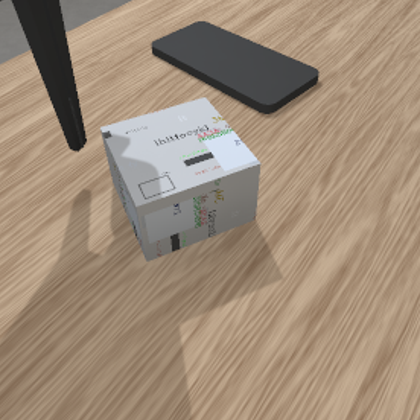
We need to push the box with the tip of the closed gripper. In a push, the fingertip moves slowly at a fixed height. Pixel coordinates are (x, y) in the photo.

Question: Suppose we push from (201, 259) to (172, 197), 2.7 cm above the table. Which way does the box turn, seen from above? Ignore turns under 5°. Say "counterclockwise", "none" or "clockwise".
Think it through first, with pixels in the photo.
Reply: In the photo, it goes mostly up.
The center of mass is at (178, 173). Projected to the push's height, it's at (177, 167).
The push's line passes left of the center of mass.
Pushing up, left of the center of mass, turns it clockwise.
Answer: clockwise
